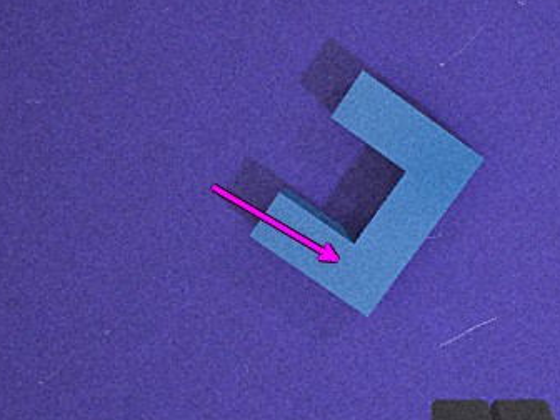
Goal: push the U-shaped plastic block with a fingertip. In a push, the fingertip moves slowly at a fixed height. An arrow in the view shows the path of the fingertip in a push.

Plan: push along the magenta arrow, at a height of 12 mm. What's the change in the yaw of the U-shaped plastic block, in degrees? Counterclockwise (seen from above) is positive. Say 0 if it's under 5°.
36
